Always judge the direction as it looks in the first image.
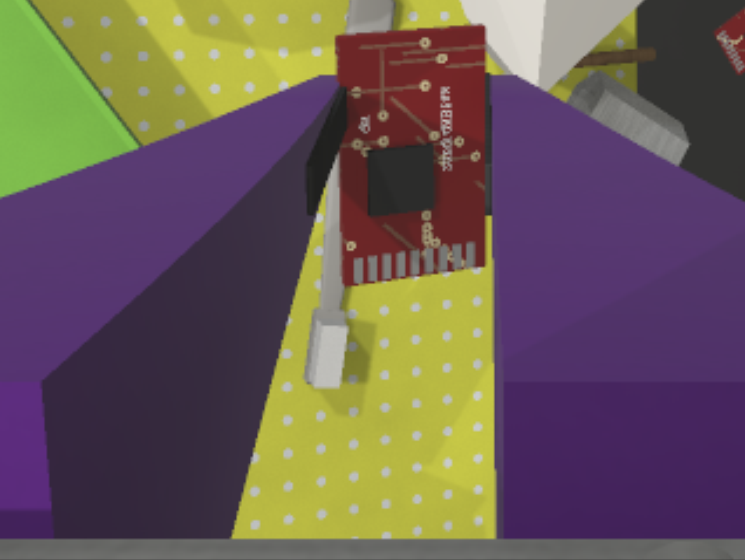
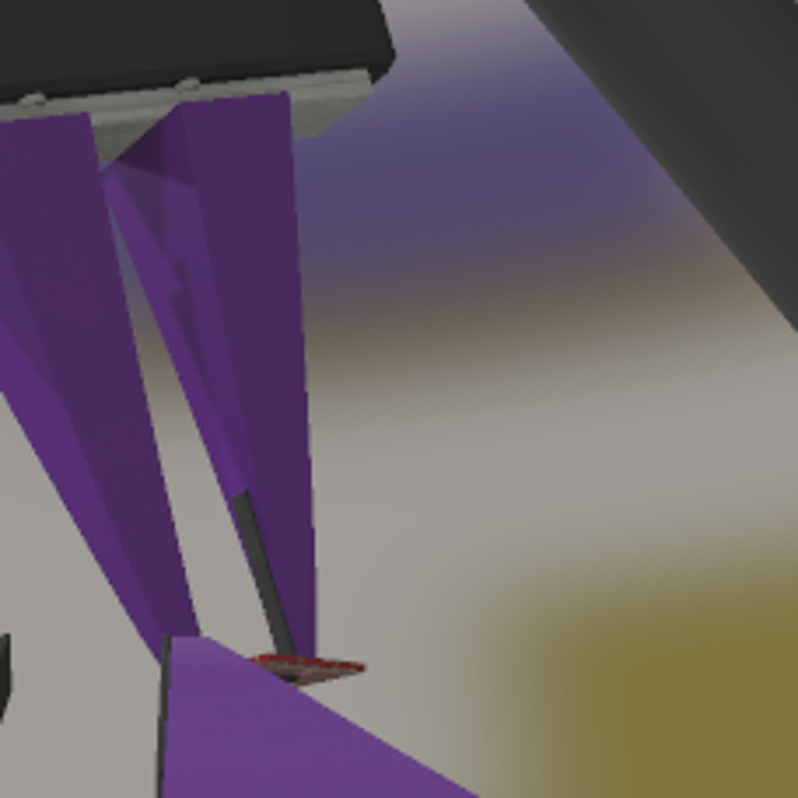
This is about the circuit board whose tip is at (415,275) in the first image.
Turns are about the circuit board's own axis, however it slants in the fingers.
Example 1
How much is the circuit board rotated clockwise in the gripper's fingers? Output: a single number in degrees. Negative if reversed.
-20
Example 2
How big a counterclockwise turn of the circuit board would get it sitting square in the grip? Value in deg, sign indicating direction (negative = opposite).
-20
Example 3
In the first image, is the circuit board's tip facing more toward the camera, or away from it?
Away
